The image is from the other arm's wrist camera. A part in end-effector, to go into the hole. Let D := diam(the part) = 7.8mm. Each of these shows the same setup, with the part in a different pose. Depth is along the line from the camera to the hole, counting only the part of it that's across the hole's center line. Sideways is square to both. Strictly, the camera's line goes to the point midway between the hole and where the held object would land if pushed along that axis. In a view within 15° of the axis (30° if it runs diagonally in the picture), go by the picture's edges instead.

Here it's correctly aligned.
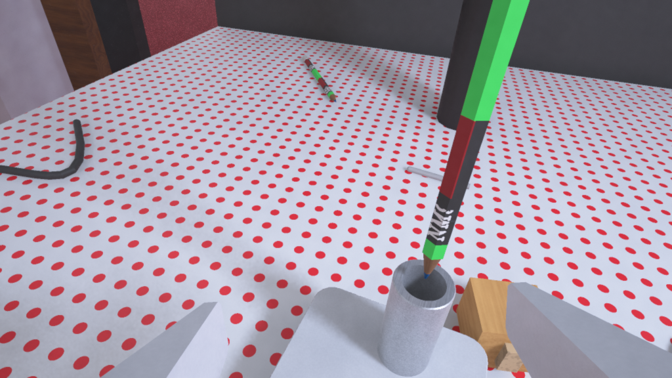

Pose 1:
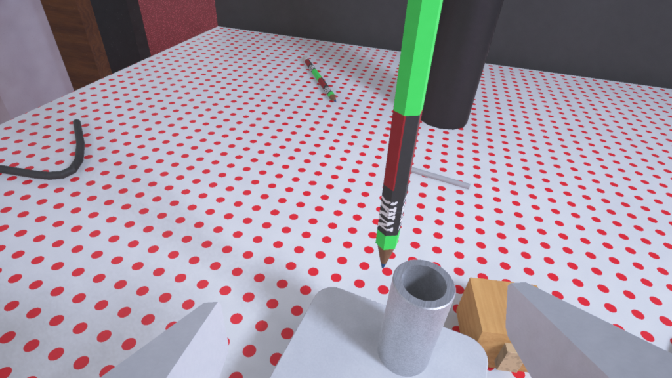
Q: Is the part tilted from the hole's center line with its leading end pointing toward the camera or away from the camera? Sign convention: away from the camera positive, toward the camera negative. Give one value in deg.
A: 2
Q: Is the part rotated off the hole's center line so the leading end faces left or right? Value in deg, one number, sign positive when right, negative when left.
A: 1
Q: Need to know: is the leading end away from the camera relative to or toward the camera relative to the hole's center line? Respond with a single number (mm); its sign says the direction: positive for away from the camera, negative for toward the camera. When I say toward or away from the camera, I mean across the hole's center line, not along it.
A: 0.3
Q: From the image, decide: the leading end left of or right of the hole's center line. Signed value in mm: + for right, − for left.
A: -15.0
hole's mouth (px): [424, 282]
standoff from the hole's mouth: 0.9 mm

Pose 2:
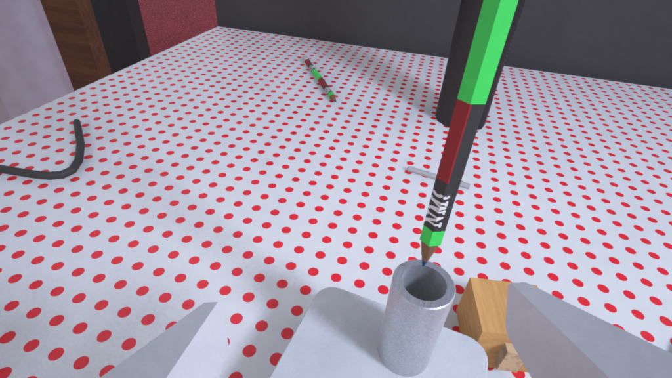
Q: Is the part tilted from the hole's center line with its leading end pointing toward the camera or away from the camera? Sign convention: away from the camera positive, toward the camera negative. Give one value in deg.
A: 0
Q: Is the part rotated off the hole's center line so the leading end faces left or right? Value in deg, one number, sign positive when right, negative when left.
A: 0
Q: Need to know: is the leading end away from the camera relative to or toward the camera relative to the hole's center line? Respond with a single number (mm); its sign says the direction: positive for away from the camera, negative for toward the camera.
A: 2.5
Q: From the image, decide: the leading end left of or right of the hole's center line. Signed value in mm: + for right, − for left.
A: -1.9
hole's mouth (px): [424, 282]
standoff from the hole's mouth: 5.1 mm
